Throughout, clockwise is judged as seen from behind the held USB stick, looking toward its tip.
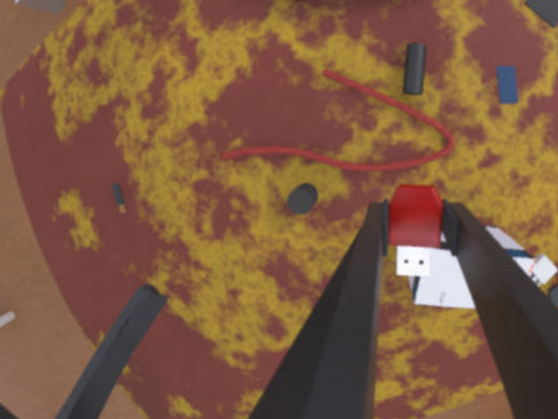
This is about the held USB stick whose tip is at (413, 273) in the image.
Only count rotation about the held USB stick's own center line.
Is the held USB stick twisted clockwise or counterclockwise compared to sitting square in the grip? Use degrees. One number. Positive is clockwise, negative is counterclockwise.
8
